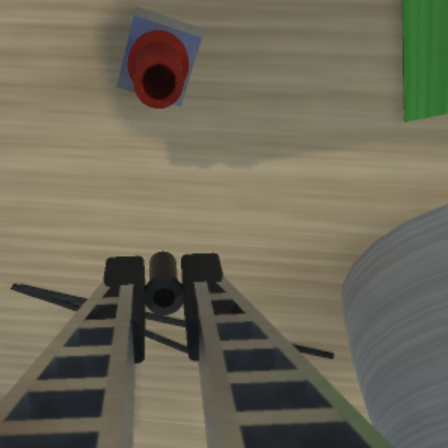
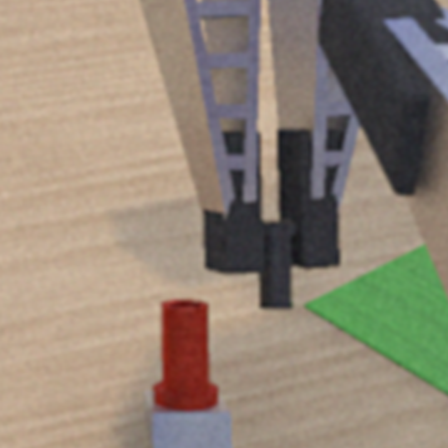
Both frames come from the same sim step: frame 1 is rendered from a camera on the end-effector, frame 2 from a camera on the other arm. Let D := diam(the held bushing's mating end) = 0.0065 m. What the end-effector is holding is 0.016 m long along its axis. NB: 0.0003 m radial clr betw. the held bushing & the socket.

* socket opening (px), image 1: (158, 83)
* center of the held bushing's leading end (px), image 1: (162, 263)
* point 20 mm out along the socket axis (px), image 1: (158, 107)
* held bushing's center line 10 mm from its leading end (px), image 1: (163, 283)
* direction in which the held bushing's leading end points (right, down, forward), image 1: [-0.02, -0.49, 0.87]
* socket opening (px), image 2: (184, 304)
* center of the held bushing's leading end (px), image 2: (276, 307)
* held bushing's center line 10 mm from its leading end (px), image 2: (274, 255)
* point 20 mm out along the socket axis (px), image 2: (183, 214)
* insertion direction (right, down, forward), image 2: [0.01, 1.00, 0.03]
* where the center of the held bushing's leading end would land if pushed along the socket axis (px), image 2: (276, 346)
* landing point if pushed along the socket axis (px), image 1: (162, 248)

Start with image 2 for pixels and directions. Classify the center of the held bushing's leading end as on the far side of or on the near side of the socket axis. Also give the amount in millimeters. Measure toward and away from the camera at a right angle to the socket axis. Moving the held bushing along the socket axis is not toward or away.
near side, 35.0 mm

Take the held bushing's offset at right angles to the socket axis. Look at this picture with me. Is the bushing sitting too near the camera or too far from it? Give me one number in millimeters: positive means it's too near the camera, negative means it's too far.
+35.0 mm

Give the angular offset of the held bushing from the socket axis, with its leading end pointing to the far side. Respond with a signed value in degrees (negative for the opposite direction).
-3

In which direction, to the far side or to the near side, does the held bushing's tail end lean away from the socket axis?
far side

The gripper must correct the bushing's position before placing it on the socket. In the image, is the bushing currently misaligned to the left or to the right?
To the right
